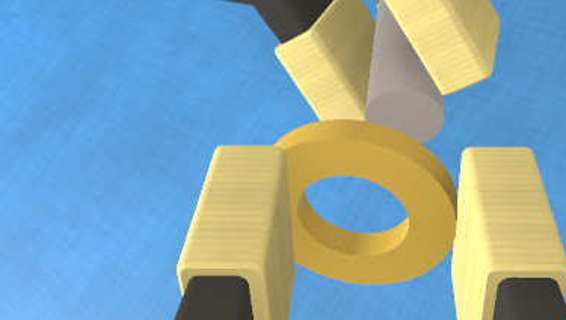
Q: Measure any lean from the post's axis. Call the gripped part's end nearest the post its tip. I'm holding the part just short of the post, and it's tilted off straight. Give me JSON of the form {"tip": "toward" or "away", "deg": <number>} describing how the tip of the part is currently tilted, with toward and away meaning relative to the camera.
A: {"tip": "away", "deg": 3.5}

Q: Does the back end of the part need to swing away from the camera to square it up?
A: Yes

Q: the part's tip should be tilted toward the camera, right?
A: yes

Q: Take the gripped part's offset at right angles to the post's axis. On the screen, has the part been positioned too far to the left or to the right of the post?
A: It has been positioned too far to the left.

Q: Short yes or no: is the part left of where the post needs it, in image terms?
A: Yes

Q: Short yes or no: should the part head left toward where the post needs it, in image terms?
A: No

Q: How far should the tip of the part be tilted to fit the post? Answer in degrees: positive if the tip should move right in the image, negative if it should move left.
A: -5.2°
